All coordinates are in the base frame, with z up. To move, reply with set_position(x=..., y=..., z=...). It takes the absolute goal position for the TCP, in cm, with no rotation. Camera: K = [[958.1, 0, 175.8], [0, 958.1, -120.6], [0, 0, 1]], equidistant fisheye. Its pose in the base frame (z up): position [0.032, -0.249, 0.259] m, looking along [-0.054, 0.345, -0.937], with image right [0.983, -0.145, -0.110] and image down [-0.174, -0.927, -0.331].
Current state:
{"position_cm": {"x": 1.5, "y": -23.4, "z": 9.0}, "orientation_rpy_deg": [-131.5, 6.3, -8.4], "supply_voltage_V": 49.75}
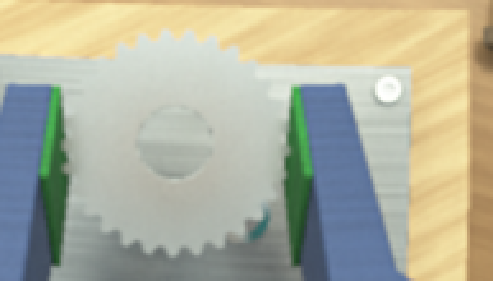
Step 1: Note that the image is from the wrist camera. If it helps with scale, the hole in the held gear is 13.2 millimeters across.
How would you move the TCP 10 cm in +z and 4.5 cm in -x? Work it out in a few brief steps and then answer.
Now at {"x": 1.5, "y": -23.4, "z": 9.0}
Move by {"x": -4.5, "y": 0.0, "z": 10.0}
x: 1.5 - 4.5 = -3.0
y: -23.4 + 0.0 = -23.4
z: 9.0 + 10.0 = 19.0
Answer: set_position(x=-3.0, y=-23.4, z=19.0)
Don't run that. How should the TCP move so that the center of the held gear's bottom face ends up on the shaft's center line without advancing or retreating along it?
set_position(x=2.4, y=-24.9, z=9.0)
